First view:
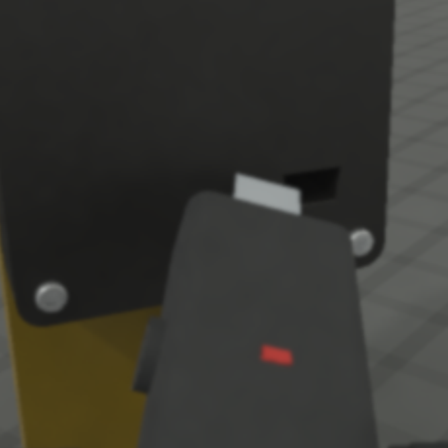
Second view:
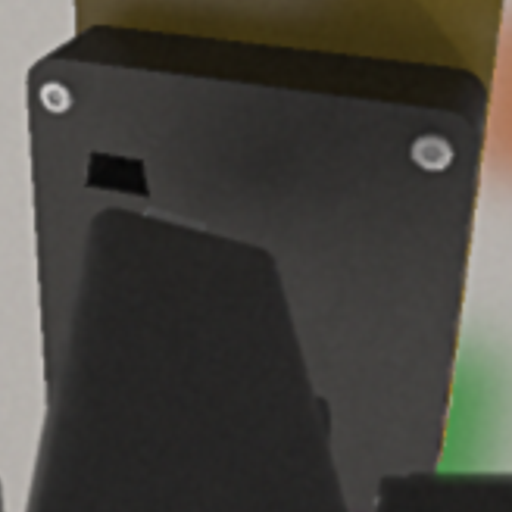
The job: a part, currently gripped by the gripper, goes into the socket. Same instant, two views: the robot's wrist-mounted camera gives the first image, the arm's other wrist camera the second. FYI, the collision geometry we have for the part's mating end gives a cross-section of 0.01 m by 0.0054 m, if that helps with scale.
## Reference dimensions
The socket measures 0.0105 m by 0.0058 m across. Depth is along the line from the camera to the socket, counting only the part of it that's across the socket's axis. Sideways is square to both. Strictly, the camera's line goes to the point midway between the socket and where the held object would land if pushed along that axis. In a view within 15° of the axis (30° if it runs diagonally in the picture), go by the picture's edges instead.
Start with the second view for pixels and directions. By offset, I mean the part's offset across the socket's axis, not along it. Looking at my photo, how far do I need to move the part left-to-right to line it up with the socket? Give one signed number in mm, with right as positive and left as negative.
-11.5 mm
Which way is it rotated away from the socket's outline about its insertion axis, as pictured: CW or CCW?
CW
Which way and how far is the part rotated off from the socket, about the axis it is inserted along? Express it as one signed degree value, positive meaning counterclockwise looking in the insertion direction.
-15.9°
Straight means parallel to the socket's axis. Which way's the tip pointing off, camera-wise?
Away from the camera.
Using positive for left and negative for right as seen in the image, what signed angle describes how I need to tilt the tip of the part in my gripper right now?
-12.8°
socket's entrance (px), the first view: [312, 187]
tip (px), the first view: [263, 196]
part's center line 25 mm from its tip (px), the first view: [260, 288]
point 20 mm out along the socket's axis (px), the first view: [366, 232]
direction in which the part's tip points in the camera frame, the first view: [0.03, -0.49, 0.87]
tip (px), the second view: [171, 231]
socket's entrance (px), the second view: [115, 173]
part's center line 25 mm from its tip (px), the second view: [174, 315]
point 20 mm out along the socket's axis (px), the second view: [52, 237]
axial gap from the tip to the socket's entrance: 0.0077 m
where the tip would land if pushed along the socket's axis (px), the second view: [190, 206]
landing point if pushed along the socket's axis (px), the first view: [246, 179]
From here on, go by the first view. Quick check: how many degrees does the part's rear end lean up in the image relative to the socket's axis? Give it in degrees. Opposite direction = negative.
-20.8
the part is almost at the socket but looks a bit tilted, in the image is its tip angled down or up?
its tip is angled up.
